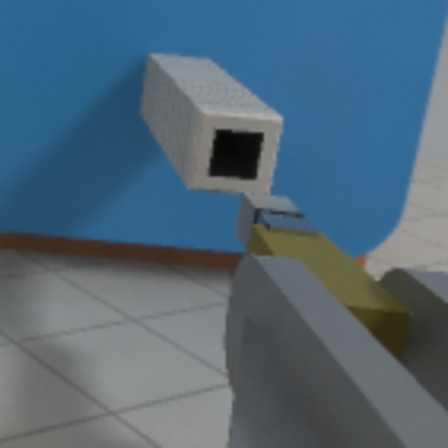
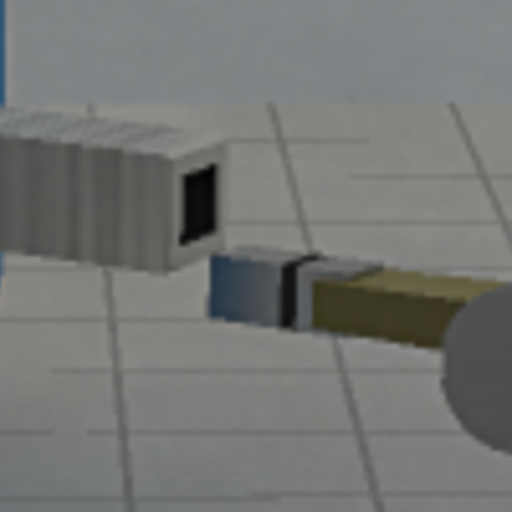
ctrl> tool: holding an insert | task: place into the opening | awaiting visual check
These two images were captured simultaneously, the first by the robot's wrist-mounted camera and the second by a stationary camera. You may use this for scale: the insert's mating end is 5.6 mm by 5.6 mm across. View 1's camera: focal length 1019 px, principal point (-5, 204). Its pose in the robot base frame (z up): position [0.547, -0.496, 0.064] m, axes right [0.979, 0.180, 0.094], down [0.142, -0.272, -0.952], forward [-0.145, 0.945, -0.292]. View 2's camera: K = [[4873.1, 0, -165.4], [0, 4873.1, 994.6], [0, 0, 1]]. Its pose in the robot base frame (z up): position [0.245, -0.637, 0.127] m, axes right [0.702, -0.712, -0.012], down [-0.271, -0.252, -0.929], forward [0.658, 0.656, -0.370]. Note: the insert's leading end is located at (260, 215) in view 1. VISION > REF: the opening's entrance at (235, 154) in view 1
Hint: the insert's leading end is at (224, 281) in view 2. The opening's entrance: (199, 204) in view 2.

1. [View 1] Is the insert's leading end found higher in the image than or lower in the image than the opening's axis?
Lower
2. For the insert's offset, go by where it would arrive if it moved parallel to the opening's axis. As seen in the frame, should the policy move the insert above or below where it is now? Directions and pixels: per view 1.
Above
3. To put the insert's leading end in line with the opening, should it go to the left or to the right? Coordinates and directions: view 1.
Left
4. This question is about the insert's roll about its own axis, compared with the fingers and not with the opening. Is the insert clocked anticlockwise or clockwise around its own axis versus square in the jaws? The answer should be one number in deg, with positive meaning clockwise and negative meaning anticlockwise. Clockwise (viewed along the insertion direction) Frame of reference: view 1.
2
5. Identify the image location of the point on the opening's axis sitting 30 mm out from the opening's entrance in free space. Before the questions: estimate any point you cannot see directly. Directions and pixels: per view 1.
(305, 232)
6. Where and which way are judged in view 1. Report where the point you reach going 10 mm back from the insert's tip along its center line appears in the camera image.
(281, 241)
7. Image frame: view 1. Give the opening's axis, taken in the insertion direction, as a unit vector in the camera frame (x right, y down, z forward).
[0.01, -0.29, 0.96]
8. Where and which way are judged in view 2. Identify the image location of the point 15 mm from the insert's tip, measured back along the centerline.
(378, 303)
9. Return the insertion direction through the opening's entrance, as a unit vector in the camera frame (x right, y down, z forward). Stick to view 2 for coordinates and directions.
[-0.82, -0.20, 0.53]
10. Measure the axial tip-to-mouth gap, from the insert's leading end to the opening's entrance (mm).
0
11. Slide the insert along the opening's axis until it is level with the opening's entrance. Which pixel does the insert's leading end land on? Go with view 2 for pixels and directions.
(223, 281)
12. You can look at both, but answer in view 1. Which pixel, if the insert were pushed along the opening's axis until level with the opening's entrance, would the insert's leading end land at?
(259, 215)
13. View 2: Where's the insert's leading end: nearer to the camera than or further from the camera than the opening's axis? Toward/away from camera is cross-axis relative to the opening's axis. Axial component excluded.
Further
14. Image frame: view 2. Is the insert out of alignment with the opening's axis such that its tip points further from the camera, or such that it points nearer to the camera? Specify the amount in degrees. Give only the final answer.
0°
